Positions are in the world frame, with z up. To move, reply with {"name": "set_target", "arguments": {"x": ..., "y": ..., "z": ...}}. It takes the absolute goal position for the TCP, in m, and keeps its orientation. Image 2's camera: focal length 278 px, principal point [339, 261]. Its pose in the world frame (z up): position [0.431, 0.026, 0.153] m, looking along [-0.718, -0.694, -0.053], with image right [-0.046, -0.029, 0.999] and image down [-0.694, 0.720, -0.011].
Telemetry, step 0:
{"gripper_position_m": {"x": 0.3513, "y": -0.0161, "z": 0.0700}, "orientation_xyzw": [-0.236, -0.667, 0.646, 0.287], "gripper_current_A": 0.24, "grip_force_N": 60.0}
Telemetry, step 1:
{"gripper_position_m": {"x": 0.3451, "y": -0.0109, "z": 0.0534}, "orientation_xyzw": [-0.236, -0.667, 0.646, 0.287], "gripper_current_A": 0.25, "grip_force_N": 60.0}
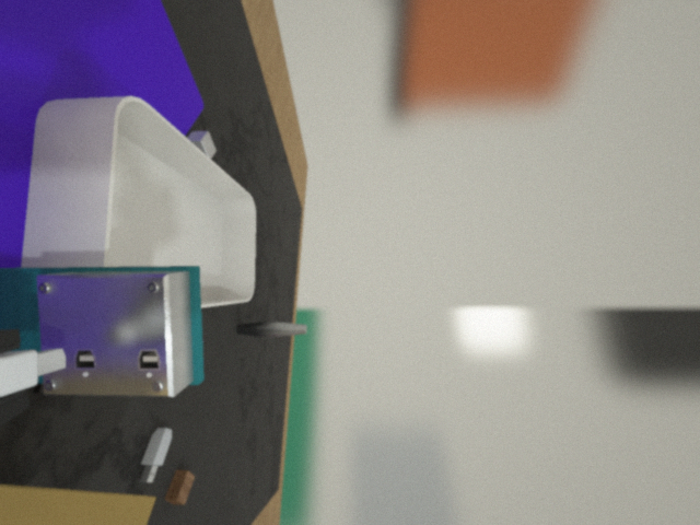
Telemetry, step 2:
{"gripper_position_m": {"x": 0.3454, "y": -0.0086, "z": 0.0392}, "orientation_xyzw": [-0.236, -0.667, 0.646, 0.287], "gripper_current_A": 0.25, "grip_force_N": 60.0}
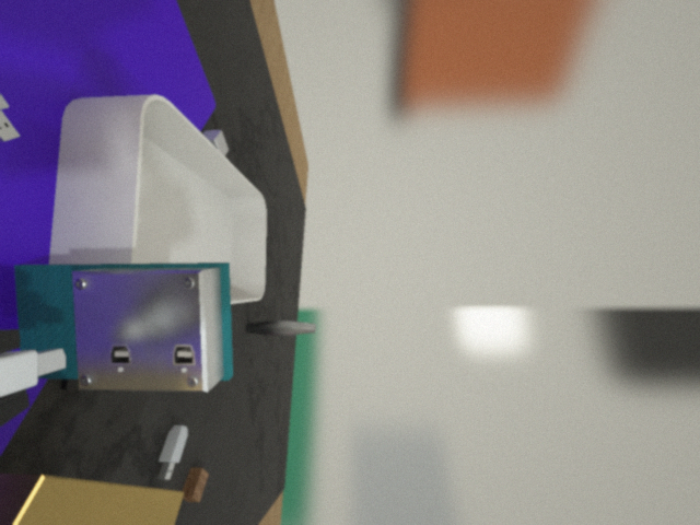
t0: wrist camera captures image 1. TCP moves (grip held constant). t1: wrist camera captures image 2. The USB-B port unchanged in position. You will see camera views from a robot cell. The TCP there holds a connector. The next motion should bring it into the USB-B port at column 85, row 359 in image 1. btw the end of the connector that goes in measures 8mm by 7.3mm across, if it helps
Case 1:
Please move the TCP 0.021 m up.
{"name": "set_target", "arguments": {"x": 0.3454, "y": -0.0086, "z": 0.0602}}
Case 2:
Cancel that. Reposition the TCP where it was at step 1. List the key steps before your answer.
Now at {"x": 0.3454, "y": -0.0086, "z": 0.0392}
Move by {"x": -0.0003, "y": -0.0023, "z": 0.0142}
x: 0.3454 - 0.0003 = 0.3451
y: -0.0086 - 0.0023 = -0.0109
z: 0.0392 + 0.0142 = 0.0534
So: {"name": "set_target", "arguments": {"x": 0.3451, "y": -0.0109, "z": 0.0534}}
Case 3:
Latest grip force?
60.0 N
